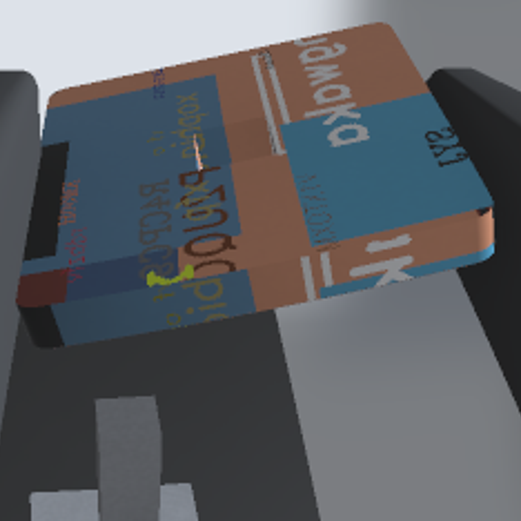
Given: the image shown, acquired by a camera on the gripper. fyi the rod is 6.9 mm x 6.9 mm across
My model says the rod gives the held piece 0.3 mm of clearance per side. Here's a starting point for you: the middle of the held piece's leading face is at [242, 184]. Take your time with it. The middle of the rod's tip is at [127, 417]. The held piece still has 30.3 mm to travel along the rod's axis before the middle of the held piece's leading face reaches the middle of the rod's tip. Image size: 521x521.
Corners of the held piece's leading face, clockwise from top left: [60, 127], [392, 57], [501, 259], [28, 354]
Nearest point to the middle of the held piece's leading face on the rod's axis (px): [127, 189]
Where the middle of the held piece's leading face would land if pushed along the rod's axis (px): [226, 411]

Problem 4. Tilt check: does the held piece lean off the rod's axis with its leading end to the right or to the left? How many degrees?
Right, 13 degrees

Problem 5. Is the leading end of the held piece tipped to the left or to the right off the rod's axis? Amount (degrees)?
Right, 13 degrees

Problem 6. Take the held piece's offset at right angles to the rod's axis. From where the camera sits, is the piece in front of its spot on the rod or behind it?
behind

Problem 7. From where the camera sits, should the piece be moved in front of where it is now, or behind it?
in front

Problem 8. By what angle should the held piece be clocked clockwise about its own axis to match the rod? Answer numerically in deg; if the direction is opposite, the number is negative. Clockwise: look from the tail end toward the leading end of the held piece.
-6

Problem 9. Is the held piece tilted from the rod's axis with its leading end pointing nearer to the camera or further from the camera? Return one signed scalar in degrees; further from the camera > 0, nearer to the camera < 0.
2
